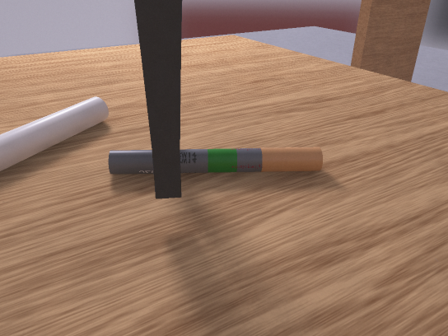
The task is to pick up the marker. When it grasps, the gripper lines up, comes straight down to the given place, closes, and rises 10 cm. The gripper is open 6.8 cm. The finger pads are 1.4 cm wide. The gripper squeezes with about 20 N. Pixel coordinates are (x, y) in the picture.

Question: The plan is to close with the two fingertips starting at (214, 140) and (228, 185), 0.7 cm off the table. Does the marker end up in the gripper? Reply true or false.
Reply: true
